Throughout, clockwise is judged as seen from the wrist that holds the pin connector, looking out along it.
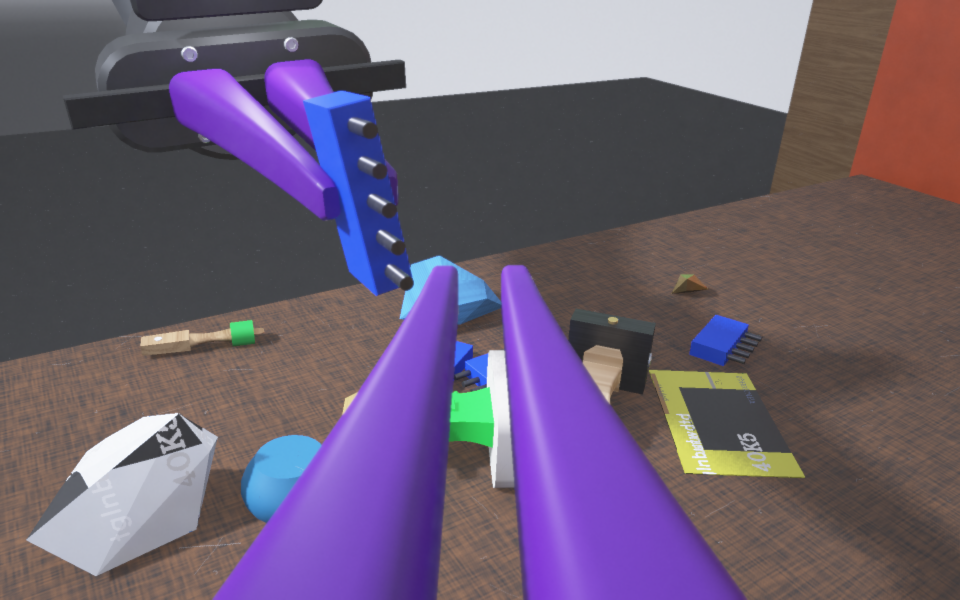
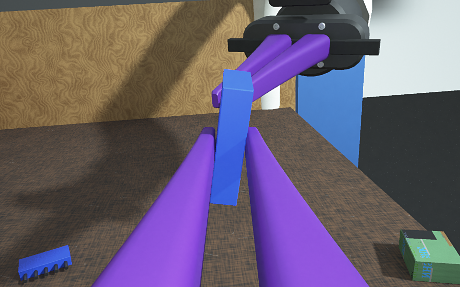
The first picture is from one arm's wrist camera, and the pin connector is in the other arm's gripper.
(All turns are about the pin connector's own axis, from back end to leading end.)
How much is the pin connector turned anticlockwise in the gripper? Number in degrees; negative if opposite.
-7
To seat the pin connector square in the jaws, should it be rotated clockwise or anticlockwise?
anticlockwise
